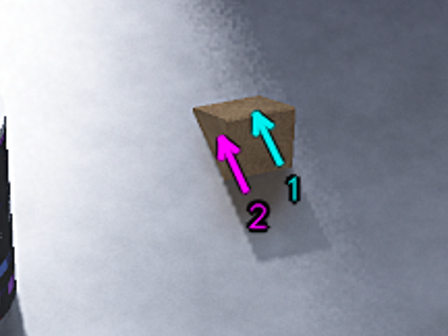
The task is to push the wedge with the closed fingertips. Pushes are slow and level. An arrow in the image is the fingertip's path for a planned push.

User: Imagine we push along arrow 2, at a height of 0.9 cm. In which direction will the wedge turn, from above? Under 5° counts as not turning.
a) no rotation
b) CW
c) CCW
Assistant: b
